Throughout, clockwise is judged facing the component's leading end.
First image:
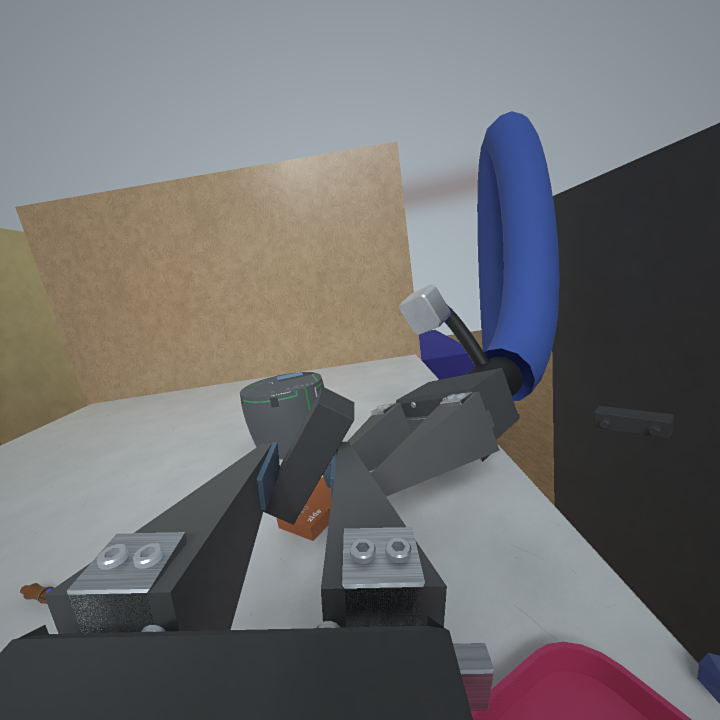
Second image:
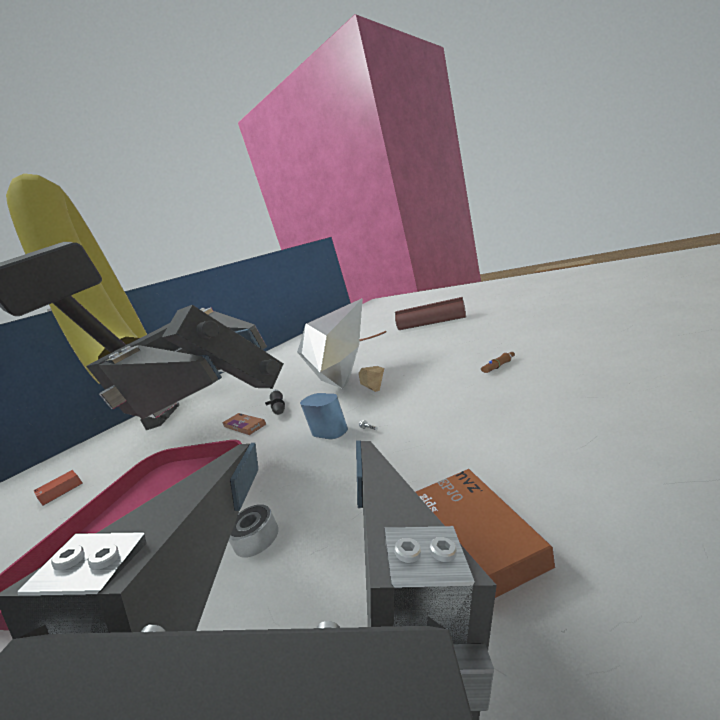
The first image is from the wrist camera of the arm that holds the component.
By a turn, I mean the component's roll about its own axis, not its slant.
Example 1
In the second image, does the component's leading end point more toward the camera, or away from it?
Toward
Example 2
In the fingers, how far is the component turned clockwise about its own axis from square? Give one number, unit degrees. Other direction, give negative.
-29
